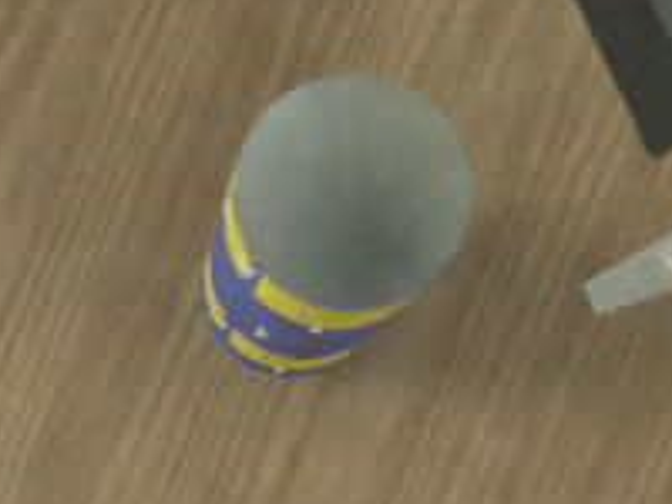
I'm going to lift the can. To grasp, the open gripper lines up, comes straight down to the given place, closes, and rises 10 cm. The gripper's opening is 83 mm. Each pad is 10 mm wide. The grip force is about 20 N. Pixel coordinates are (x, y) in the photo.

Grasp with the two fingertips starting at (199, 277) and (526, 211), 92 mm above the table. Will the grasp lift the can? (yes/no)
yes
